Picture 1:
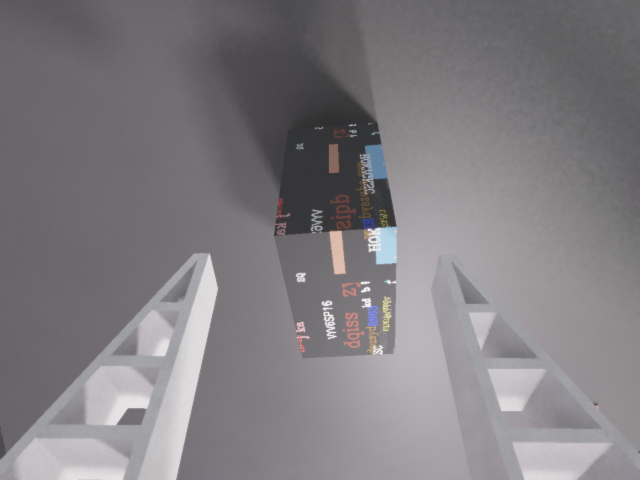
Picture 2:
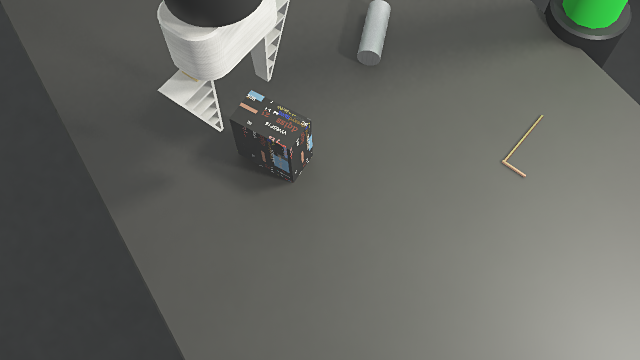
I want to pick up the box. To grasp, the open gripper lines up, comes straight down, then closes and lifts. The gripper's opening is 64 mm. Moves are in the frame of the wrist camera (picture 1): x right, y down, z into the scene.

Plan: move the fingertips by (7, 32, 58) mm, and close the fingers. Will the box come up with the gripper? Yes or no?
Yes

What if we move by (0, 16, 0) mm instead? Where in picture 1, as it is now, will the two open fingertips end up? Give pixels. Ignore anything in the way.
(213, 327) and (435, 328)

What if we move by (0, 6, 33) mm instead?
(235, 282) and (411, 282)

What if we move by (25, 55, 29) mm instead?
(304, 421) and (485, 422)

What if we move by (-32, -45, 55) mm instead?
(169, 153) and (323, 153)

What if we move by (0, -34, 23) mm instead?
(230, 167) and (417, 167)

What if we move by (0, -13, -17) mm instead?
(197, 223) and (453, 224)

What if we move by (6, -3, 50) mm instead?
(257, 255) and (416, 256)
